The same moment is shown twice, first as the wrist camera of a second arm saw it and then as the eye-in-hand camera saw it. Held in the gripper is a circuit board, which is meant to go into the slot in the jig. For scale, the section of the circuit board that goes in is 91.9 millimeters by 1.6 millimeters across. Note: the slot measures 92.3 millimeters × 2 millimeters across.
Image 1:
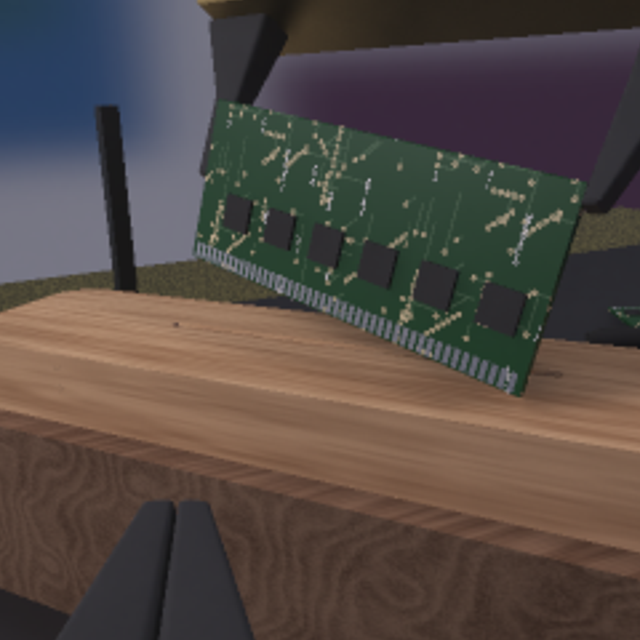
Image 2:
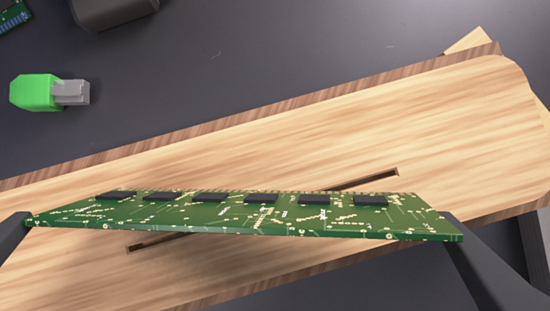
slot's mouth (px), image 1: (343, 345)
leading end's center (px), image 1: (329, 314)
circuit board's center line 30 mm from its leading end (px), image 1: (362, 172)
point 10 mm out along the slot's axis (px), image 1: (342, 302)
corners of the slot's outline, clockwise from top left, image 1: (179, 325), (184, 323), (550, 371), (547, 374)
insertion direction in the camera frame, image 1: [0.05, 0.94, 0.35]
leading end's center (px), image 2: (257, 192)
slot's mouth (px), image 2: (263, 210)
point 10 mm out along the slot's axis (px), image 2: (262, 213)
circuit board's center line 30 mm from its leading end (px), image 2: (230, 219)
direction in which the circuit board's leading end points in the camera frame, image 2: [0.15, -0.10, 0.98]
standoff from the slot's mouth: 9.0 mm
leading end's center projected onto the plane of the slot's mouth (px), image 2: (258, 191)
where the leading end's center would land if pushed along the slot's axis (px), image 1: (330, 354)
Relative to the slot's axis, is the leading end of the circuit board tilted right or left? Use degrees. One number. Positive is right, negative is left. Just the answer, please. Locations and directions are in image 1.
-13.6
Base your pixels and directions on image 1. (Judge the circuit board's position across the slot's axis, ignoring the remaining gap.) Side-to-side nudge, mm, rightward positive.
2.9 mm
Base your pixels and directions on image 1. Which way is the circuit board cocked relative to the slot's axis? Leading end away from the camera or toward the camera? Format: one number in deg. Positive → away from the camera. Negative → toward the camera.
-1.9
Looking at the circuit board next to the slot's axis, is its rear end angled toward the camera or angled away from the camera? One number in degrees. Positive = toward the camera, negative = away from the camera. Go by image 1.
-1.9
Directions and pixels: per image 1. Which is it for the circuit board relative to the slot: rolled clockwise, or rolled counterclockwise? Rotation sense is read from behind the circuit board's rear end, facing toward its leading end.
clockwise
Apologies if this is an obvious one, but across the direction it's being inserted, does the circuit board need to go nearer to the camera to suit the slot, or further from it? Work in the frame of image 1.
further
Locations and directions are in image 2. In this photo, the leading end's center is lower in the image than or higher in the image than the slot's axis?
higher
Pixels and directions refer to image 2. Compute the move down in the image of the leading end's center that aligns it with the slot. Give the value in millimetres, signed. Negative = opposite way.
6.2
